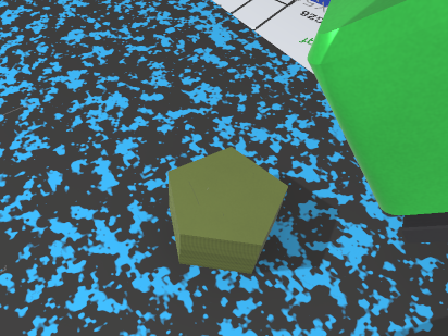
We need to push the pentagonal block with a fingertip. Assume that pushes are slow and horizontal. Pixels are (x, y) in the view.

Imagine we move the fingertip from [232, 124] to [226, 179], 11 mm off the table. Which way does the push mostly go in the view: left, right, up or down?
down

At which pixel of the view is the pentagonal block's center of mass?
[222, 211]

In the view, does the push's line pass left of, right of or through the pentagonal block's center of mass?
Through it

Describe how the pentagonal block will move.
It slides along with almost no turn.
